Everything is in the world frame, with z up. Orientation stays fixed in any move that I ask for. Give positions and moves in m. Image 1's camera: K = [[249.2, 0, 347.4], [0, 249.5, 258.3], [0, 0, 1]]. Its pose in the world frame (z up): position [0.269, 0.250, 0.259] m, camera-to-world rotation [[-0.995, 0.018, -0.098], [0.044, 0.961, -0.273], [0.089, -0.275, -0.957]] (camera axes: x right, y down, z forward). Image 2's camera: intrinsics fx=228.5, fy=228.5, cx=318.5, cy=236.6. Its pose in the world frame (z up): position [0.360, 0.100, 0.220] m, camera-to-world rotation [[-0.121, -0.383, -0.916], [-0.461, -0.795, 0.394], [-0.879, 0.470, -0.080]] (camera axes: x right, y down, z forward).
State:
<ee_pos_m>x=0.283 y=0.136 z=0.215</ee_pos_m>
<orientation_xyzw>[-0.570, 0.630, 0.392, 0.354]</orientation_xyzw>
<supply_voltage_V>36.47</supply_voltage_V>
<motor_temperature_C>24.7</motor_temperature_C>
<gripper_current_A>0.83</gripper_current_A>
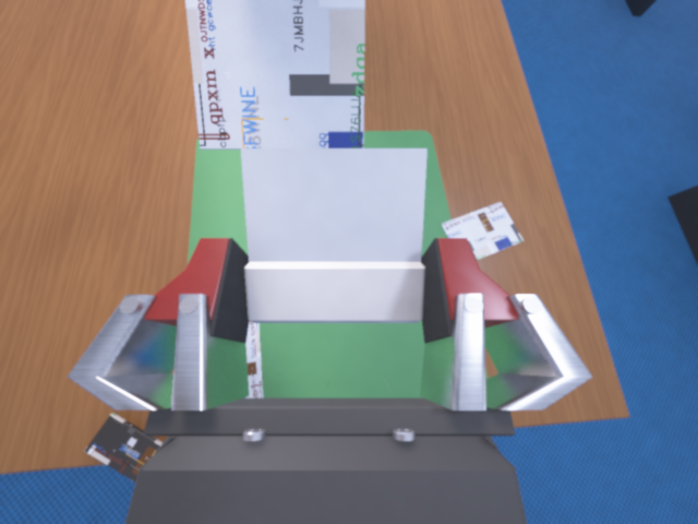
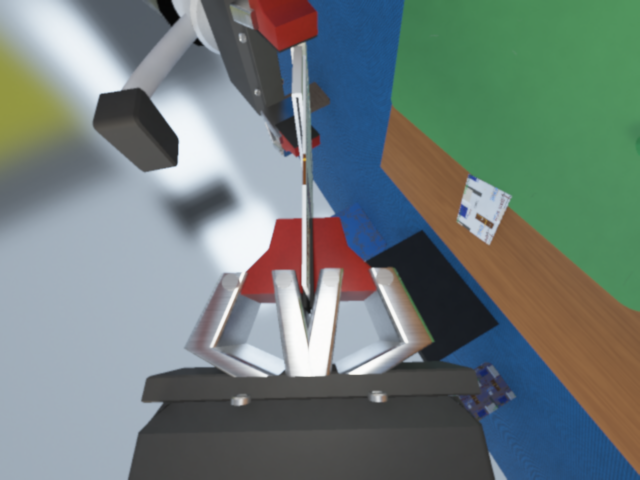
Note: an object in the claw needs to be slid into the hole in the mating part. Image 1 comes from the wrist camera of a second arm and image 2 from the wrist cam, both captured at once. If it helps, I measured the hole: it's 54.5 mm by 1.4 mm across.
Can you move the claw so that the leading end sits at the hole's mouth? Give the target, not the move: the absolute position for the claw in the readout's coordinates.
x=0.266 y=0.140 z=0.220
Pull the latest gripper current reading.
0.83 A
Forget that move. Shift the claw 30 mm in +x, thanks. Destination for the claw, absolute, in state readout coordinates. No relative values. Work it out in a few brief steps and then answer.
Now at x=0.283 y=0.136 z=0.215
Move by x=0.030 y=0.000 z=0.000
x: 0.283 + 0.030 = 0.313
y: 0.136 + 0.000 = 0.136
z: 0.215 + 0.000 = 0.215
Final answer: x=0.313 y=0.136 z=0.215
